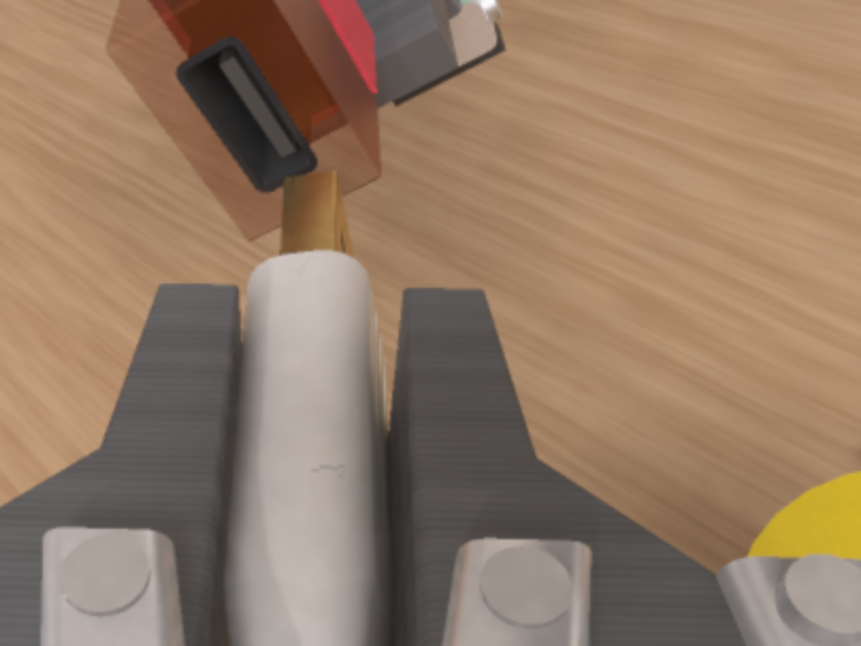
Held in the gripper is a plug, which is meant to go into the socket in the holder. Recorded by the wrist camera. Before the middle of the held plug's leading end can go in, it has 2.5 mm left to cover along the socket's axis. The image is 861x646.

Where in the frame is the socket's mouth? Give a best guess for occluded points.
(249, 119)
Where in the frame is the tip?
(322, 228)
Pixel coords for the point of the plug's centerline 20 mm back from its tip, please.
(318, 404)
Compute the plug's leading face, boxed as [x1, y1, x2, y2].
[283, 168, 358, 282]
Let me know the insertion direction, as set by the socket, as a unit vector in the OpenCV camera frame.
[0.03, -0.74, 0.68]
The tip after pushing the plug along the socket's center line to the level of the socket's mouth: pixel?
(322, 211)
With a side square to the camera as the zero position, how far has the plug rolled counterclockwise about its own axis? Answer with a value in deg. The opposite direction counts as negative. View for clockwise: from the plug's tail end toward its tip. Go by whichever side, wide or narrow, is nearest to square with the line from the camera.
+11
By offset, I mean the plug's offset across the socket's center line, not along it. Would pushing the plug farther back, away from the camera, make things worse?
Yes
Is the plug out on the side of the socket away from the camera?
Yes
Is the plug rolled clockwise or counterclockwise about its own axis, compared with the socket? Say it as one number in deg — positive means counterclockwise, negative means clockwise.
-20
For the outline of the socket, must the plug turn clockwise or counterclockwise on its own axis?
Counterclockwise
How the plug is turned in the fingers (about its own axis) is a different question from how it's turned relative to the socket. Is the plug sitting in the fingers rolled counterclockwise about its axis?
Yes
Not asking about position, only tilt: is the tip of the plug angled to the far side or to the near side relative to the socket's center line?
Near side
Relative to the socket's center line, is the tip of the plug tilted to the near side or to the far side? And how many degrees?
Near side, 5 degrees
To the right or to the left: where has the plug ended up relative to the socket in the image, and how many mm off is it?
To the right, 6.6 mm
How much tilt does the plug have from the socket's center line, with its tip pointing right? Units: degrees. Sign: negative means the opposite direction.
0
